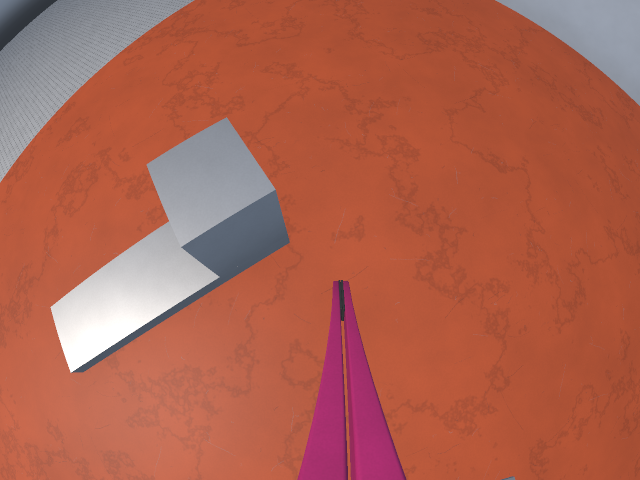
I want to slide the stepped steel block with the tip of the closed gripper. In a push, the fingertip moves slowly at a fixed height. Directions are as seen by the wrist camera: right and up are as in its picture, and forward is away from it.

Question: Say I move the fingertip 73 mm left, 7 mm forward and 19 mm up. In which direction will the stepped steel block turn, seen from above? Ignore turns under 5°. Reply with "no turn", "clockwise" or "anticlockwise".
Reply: anticlockwise

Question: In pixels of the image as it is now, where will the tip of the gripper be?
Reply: [205, 247]

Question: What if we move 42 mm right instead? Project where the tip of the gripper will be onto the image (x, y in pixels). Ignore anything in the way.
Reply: [420, 284]
